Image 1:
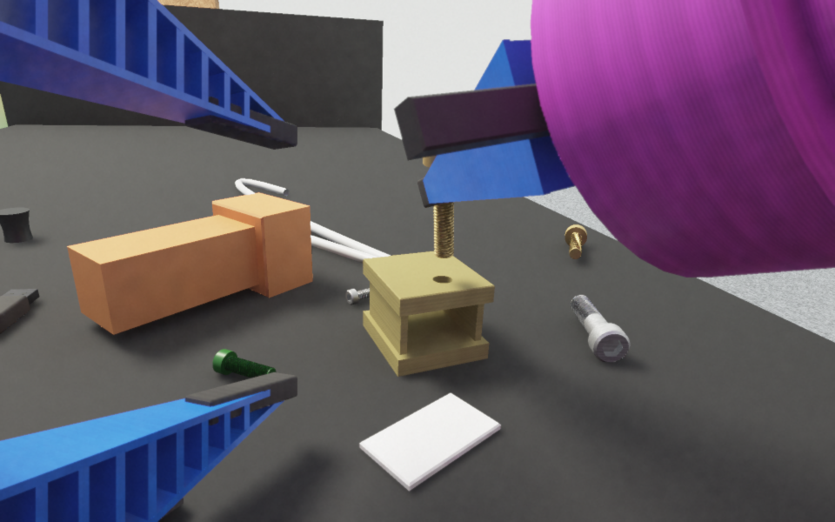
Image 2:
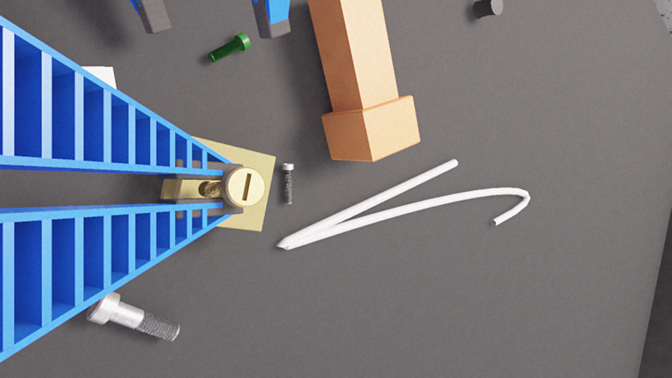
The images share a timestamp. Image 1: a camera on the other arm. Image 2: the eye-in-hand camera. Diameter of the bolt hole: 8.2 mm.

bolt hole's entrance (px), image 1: (442, 279)
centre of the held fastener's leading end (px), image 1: (444, 254)
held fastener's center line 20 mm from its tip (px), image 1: (443, 207)
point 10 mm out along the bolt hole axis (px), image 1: (444, 256)
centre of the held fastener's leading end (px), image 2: (212, 190)
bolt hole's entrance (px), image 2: (206, 189)
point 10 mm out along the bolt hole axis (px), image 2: (213, 191)
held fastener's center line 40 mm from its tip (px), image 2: (242, 187)
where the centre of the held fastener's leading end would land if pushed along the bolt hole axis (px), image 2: (205, 188)
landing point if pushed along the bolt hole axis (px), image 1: (442, 280)
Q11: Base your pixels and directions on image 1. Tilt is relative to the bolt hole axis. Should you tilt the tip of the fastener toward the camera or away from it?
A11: toward
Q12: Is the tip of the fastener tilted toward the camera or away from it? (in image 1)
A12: away
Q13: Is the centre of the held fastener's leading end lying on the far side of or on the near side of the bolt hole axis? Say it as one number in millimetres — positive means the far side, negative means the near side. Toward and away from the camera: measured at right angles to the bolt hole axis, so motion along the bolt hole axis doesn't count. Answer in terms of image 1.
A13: -0.9
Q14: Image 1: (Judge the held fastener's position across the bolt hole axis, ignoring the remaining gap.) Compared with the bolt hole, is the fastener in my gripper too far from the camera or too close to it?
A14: It's too close to the camera.
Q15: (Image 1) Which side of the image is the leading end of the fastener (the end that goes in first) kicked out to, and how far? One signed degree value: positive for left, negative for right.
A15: -3°
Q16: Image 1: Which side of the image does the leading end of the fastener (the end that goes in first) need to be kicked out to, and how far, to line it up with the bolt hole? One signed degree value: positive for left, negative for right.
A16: 3°
